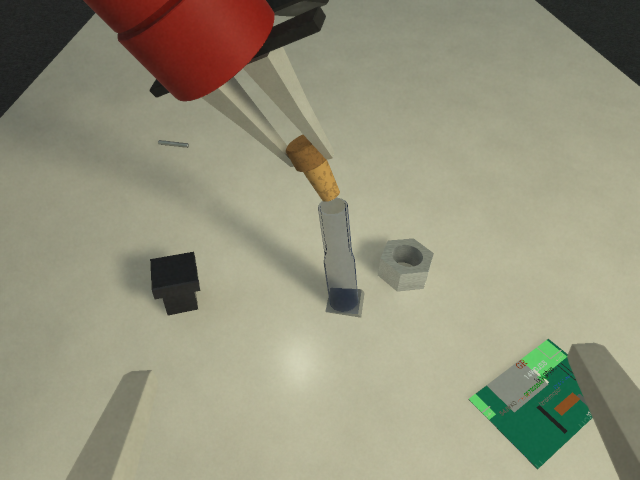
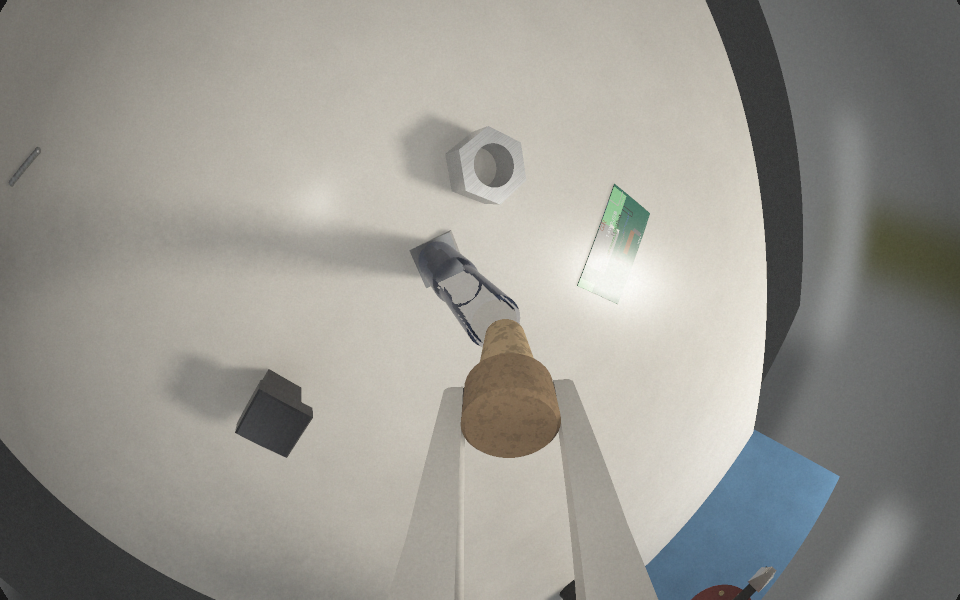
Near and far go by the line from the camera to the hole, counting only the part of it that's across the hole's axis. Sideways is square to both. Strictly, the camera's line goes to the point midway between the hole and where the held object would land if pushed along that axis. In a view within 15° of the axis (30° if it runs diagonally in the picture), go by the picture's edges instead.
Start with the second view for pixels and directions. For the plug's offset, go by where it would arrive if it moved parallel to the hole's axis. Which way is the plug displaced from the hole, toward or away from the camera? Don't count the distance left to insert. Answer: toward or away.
away
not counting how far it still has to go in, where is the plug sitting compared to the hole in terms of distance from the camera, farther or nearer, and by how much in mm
farther, 1 mm
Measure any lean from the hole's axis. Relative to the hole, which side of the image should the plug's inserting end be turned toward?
Left
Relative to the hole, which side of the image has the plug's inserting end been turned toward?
Right
